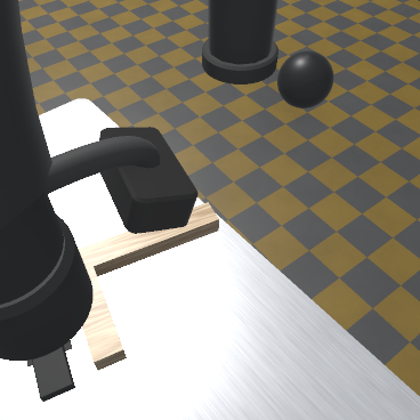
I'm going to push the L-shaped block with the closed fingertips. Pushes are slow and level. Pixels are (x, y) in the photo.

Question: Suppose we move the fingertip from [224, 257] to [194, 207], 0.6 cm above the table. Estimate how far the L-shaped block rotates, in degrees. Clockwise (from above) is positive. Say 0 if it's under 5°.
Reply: -21
